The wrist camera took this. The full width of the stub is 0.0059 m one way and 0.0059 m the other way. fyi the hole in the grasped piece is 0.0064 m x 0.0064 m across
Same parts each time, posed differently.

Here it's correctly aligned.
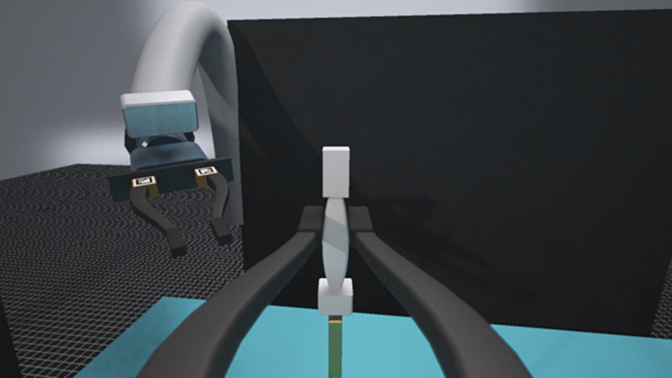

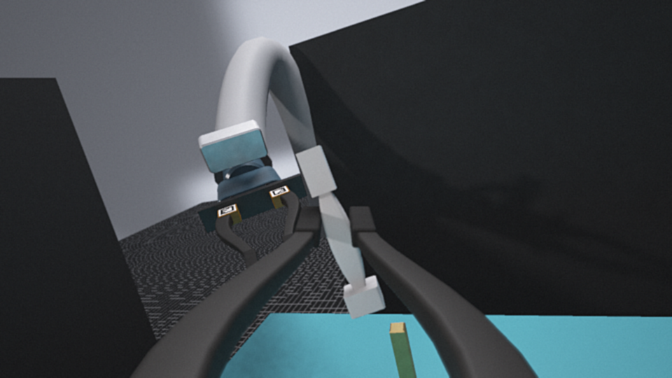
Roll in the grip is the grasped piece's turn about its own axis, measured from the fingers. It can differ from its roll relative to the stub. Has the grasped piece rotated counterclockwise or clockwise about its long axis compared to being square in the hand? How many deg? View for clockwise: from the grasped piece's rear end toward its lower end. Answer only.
Clockwise, 3.0 degrees
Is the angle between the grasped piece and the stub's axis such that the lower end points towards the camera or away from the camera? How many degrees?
Towards, 8.8 degrees
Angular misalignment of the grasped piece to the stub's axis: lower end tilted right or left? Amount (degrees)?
Right, 7.6 degrees
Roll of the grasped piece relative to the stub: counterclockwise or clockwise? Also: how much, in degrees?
Counterclockwise, 12.7 degrees
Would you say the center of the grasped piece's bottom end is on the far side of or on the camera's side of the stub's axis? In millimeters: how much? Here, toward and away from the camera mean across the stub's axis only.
Far side, 4.2 mm
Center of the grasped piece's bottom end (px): [367, 307]
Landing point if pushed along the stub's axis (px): [372, 325]
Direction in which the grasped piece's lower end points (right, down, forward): [0.35, 0.94, 0.05]

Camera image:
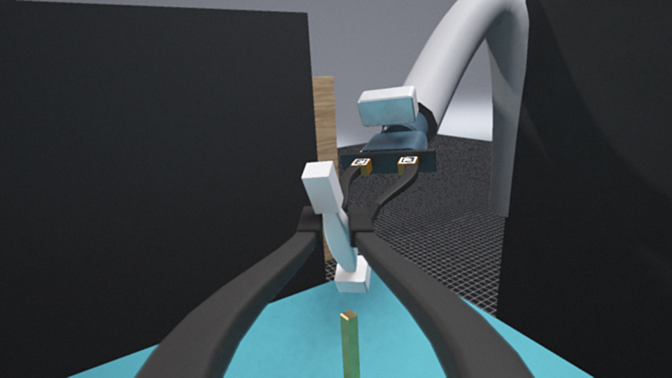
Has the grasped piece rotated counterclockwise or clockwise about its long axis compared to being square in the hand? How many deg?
Clockwise, 10.0 degrees
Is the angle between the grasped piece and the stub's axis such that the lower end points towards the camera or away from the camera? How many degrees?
Away, 23.2 degrees
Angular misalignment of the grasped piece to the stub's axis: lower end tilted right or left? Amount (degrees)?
Right, 10.3 degrees
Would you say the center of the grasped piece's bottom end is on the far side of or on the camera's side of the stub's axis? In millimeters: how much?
Far side, 2.0 mm
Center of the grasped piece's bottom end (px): [355, 279]
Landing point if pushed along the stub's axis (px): [356, 310]
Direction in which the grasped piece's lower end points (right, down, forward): [0.23, 0.74, 0.63]

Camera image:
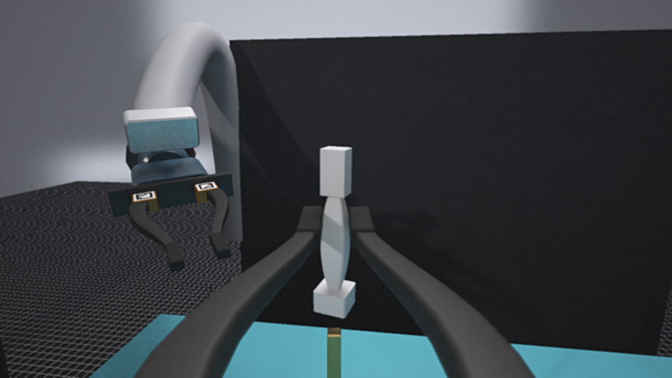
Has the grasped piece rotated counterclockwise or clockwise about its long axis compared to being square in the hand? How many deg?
Clockwise, 21.1 degrees
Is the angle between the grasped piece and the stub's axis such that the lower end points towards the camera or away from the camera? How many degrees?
Away, 2.0 degrees
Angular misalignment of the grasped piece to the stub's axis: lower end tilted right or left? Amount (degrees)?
Left, 0.3 degrees
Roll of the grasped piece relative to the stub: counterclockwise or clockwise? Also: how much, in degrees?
Clockwise, 21.1 degrees
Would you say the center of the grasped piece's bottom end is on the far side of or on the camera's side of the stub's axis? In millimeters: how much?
Far side, 1.7 mm
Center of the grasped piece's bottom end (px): [334, 306]
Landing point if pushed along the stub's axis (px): [334, 328]
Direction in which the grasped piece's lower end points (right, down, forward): [-0.01, 0.97, 0.24]

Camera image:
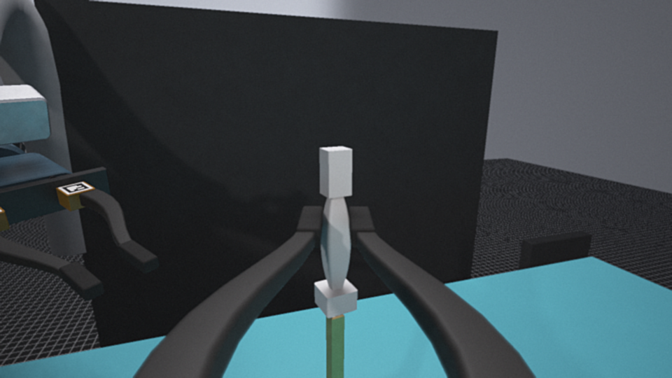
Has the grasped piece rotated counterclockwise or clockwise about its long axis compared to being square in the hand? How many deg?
Counterclockwise, 26.4 degrees
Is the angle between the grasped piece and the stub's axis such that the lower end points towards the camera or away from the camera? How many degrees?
Away, 0.1 degrees
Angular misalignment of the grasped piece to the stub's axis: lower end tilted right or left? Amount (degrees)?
Right, 0.2 degrees
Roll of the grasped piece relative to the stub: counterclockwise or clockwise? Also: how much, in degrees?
0.0 degrees
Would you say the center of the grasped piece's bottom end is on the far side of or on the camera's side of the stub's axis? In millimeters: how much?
0.0 mm
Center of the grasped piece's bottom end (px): [335, 305]
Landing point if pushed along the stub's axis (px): [335, 312]
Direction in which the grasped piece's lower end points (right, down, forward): [0.00, 0.97, 0.26]

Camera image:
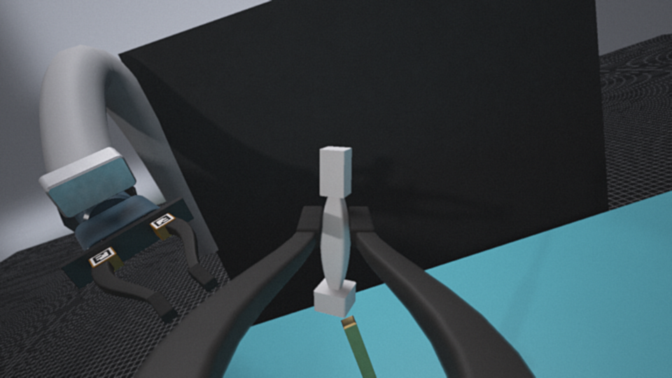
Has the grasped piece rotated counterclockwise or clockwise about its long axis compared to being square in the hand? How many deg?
Clockwise, 22.1 degrees
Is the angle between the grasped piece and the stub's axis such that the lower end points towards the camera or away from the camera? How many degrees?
Towards, 1.2 degrees
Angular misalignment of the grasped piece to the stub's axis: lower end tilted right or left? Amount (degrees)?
Left, 18.8 degrees
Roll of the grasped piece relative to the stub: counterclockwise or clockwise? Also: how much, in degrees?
Clockwise, 33.9 degrees
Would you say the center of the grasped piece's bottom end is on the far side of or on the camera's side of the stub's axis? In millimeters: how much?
Camera's side, 0.1 mm
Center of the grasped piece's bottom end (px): [335, 305]
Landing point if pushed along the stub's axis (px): [342, 323]
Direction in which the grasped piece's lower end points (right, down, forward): [0.00, 0.97, 0.25]
